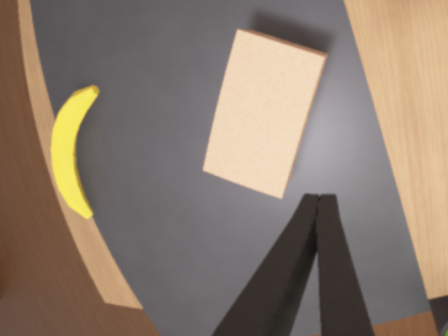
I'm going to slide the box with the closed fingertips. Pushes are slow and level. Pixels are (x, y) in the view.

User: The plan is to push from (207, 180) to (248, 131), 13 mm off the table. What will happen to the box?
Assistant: It slides along with almost no turn.
